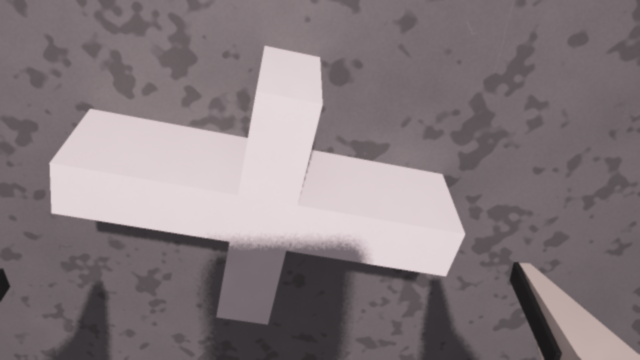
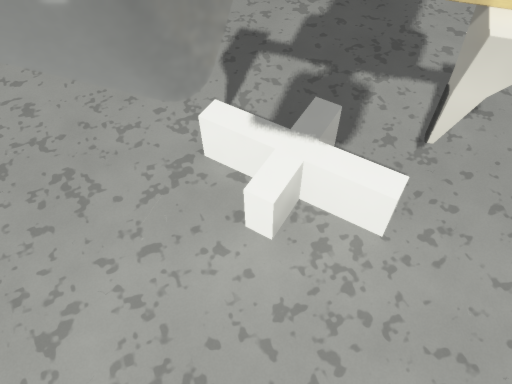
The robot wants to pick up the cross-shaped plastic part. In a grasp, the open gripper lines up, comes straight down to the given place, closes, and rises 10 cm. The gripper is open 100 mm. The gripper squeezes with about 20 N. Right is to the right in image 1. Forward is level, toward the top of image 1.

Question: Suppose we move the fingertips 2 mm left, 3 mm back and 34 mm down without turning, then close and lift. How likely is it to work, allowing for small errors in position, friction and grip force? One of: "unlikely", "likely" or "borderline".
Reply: borderline
